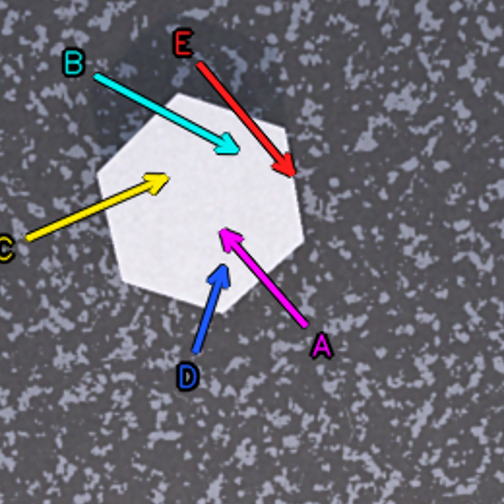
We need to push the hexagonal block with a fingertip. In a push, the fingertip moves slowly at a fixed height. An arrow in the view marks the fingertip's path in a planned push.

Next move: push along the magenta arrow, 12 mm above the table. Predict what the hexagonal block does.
It slides along with almost no turn.
